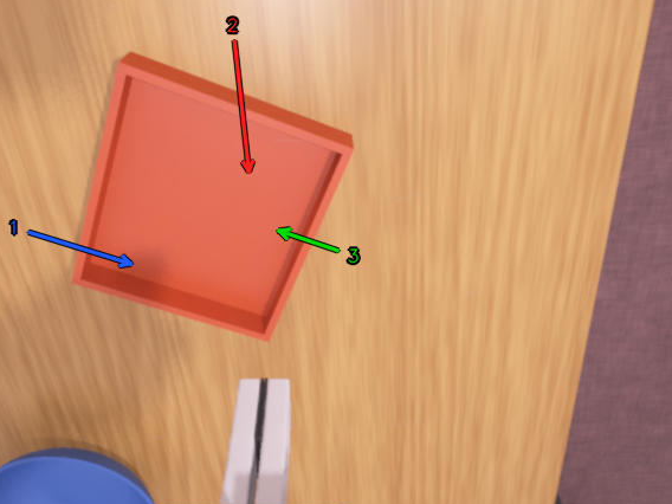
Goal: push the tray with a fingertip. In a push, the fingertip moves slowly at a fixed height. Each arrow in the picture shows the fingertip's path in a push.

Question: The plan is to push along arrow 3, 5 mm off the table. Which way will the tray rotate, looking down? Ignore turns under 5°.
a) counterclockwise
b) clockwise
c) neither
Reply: c
